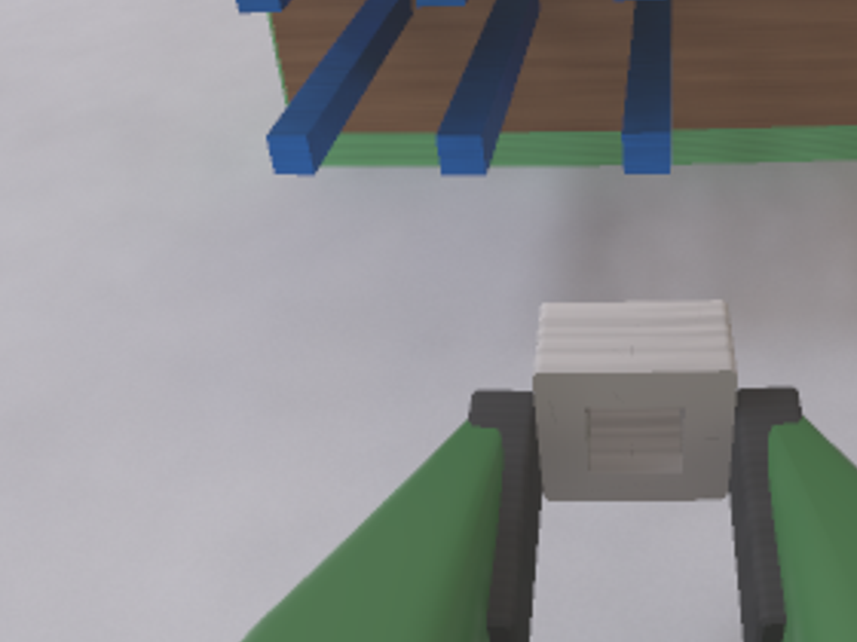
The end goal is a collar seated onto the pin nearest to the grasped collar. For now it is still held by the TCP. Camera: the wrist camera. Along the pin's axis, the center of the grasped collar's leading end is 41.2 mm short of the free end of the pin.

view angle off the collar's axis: 43°
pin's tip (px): (646, 154)
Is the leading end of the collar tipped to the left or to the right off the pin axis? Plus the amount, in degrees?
left, 3°
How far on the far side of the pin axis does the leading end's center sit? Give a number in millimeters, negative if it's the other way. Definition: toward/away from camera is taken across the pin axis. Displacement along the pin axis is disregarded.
3
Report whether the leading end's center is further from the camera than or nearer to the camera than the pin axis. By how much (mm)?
further, 3 mm
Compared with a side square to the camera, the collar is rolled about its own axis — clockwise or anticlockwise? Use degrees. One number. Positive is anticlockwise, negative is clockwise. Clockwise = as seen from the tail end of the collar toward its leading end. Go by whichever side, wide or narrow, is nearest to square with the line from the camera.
0
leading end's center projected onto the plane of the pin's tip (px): (646, 174)
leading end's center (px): (634, 368)
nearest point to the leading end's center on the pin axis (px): (635, 345)
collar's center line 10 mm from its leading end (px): (635, 433)
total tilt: 3°
